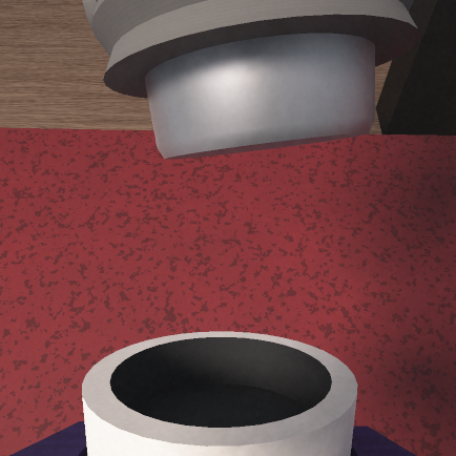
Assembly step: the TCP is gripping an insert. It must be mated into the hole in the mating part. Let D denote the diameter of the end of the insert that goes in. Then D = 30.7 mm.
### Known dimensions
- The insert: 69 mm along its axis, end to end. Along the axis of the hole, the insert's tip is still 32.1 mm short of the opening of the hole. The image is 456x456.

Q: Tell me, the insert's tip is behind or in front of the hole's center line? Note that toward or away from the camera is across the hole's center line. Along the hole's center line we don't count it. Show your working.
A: Leading end at (264, 147), hole at (223, 370)
Gap along the axis ≈ 32.1 mm
Pushed straight in, it lands at (257, 353)
Its miss has a component of 17.2 px away from the viewer
Scale that way ≈ 2.35 px/mm
Offset = 17.2 / 2.35 = 7.3 mm
=> behind

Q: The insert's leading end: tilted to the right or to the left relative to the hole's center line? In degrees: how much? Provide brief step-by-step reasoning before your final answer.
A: Leading end at (264, 147)
10 mm back along its center line: (257, 67)
If it were straight, that would be at (267, 69)
The difference has a component of 10.3 px to the left
At about 7.25 px/mm, that's 10.3 / 7.25 = 1.4 mm
Its back end leans asin(1.4 / 10) = 8° that way, so its leading end points to the right
=> 8° right

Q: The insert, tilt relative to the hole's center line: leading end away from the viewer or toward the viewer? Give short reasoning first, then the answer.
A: If it were straight, the insert would be seen about 99° from end-on
It's seen about 92° from end-on
Its back end leans 99 - 92 = 7° toward the viewer, so its leading end points away from the viewer
=> away

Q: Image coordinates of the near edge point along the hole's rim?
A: (215, 427)

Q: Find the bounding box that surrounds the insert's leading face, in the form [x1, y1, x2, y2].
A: [164, 133, 368, 159]

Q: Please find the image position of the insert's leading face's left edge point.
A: (166, 159)

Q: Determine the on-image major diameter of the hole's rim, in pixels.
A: 220

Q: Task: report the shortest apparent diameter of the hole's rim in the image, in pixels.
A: 90

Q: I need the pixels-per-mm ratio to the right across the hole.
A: 6.7

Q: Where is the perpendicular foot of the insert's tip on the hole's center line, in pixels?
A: (225, 136)
